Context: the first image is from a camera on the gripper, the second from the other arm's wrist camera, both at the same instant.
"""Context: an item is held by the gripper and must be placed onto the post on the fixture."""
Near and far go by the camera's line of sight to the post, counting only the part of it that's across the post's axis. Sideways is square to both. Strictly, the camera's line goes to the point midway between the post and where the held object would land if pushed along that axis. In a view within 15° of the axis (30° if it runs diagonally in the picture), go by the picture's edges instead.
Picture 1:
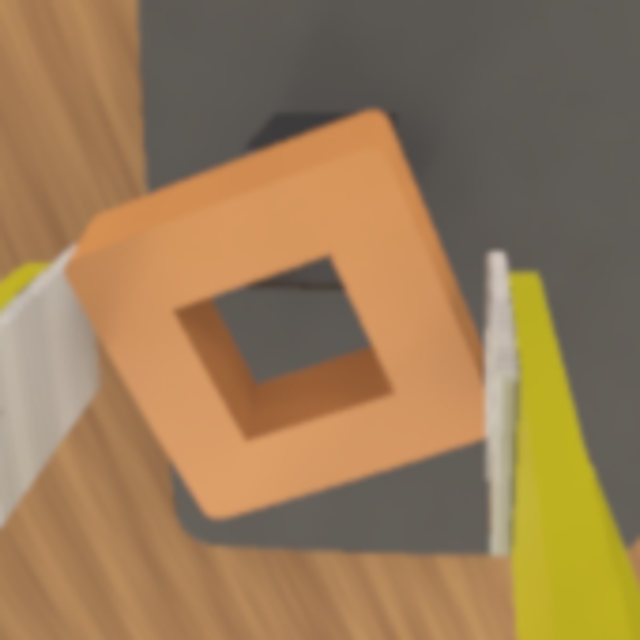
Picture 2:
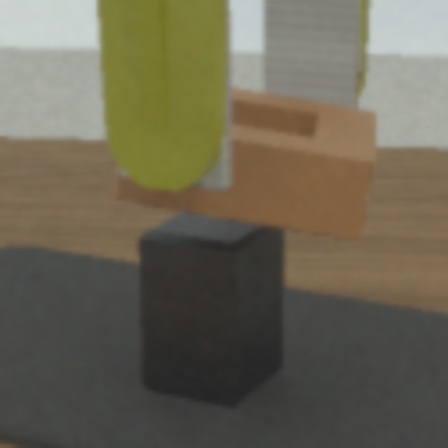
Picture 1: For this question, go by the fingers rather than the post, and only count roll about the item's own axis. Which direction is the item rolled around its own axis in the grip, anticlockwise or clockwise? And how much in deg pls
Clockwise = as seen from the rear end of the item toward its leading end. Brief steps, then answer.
Across its leading end, its midline runs from (157, 347) to (442, 248)
Square in the fingers, that would run from (141, 300) to (451, 298)
So it's rolled about 21° anticlockwise
Answer: 21° anticlockwise
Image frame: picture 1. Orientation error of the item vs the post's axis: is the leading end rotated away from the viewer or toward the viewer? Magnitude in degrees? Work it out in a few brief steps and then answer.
Leading end at (294, 300)
10 mm back along its center line: (285, 349)
If it were straight, that would be at (279, 336)
The difference has a component of 9.5 px away from the viewer
At about 9.42 px/mm, that's 9.5 / 9.42 = 1.0 mm
Its rear end leans asin(1.0 / 10) = 6° that way, so its leading end points toward the viewer
Answer: 6° toward
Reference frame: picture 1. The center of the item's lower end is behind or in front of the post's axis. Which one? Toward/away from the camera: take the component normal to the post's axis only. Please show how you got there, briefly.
Picture 1: leading end at (294, 300), post at (313, 224)
Picture 2: leading end at (247, 188), post at (212, 223)
Let g be the gap along the axis, d the offset away from picture 1's camera, and s the offset to the right in picture 1
s ≈ 1.4 mm
In picture 1 it looks 8.0 mm out along the axis: 0.31 g + 0.95 d - 0.02 s = 8.0
In picture 2 it looks 4.9 mm out along the axis: 0.96 g - 0.23 d + 0.17 s = 4.9
Solving: g = 6.4 mm, d = 6.4 mm
Answer: Behind
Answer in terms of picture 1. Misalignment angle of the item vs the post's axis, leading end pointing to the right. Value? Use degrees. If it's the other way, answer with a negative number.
-6
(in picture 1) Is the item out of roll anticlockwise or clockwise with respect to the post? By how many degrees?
21° anticlockwise
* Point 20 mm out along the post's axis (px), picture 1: (284, 287)
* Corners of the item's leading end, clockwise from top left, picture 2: (152, 143), (364, 179), (360, 242), (109, 199)
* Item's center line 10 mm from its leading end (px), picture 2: (258, 120)
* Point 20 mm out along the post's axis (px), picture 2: (211, 88)
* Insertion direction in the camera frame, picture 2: [0.00, 0.96, 0.27]
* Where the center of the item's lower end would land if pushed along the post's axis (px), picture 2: (247, 231)
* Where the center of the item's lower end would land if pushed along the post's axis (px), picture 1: (302, 279)
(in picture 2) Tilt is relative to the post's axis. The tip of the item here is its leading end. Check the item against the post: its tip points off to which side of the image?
Left
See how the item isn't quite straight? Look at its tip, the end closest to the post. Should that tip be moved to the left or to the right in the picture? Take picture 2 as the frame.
Right
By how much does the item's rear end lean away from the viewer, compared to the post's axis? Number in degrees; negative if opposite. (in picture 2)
-1
